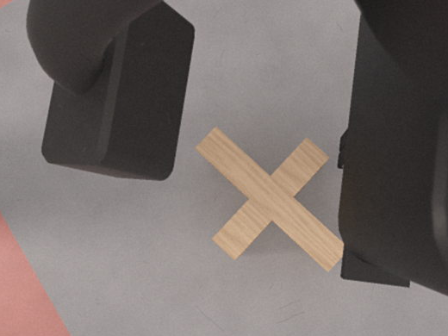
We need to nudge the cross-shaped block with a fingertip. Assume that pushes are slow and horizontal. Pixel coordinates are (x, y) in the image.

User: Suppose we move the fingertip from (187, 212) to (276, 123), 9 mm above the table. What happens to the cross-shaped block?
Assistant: It slides, and turns clockwise by about 50° (seen from above).
